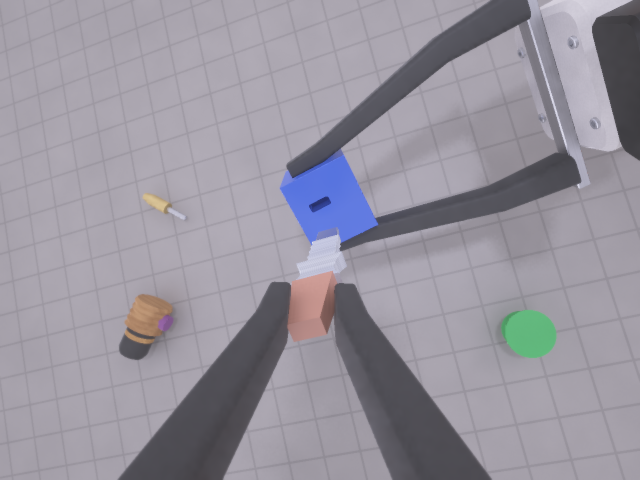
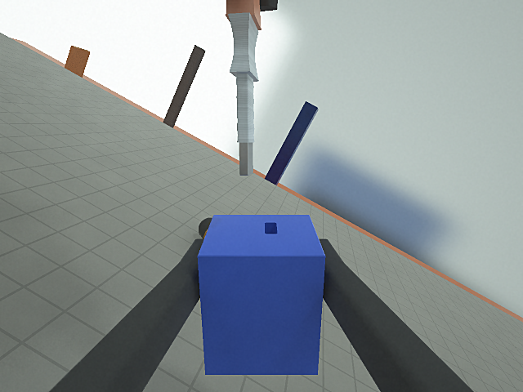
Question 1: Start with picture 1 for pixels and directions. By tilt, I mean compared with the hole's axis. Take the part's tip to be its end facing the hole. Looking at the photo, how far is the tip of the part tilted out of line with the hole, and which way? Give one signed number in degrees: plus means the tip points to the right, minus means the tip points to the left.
7°
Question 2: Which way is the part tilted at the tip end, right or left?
Right
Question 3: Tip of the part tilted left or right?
Right
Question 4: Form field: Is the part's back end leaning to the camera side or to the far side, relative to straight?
The back end leans 3° to the far side.
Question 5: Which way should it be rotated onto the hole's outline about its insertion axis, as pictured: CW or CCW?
CCW
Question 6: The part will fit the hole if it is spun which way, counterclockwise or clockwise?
counterclockwise
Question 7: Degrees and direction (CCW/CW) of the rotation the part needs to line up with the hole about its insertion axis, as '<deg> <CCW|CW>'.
8 CCW
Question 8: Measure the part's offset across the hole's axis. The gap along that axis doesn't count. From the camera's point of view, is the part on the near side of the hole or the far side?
The far side.
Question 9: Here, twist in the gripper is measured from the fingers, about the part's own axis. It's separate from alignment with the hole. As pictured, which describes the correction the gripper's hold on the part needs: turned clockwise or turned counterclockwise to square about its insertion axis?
It needs to be turned clockwise.
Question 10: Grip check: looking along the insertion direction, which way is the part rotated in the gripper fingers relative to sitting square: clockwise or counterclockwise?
Counterclockwise
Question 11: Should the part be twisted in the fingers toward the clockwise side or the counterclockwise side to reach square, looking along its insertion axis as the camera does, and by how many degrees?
the clockwise side, 21 degrees
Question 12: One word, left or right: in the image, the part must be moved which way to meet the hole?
left
